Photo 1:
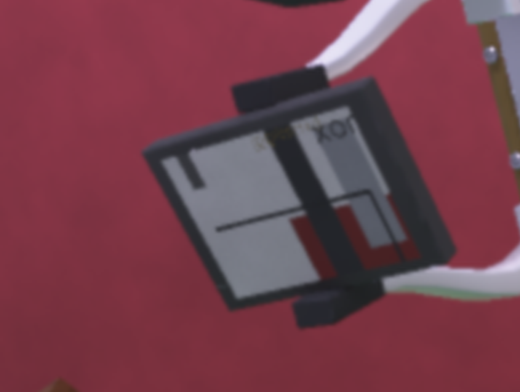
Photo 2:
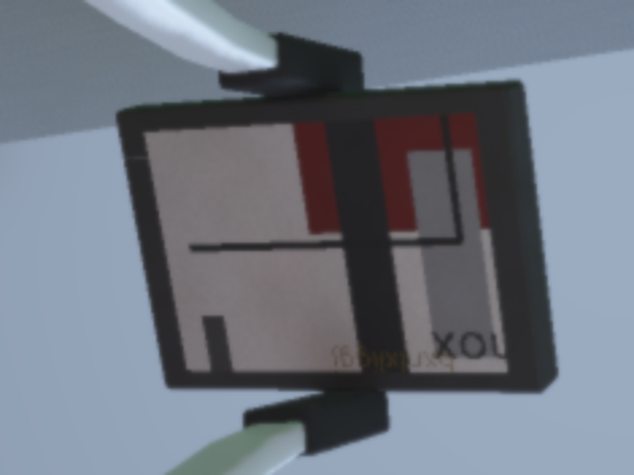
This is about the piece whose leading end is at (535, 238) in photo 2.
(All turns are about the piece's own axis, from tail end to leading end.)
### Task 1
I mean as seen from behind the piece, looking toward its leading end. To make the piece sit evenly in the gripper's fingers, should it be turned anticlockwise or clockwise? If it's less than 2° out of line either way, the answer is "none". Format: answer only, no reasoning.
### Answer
Anticlockwise

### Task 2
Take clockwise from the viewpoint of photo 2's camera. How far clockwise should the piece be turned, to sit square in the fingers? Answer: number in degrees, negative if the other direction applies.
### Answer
13.8

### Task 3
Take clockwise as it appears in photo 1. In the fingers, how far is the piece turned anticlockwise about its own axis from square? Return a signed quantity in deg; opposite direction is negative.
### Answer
13.8
